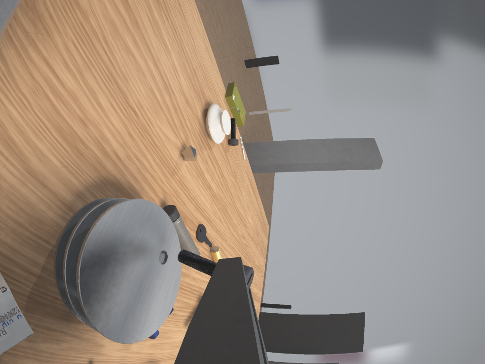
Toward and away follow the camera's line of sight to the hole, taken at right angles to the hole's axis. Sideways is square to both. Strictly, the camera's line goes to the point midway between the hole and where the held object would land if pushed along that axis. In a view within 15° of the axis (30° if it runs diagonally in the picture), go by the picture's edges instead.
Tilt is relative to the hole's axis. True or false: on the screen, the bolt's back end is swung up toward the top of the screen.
False
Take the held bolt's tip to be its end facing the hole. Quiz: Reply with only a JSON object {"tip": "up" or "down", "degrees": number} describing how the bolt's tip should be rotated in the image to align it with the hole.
{"tip": "down", "degrees": 13.7}
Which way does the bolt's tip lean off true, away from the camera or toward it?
Away
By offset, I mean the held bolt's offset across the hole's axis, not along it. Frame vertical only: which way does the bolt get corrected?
Toward the bottom
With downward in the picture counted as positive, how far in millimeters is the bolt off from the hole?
-4 mm
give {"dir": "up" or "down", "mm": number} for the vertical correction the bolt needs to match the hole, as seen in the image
{"dir": "down", "mm": 4}
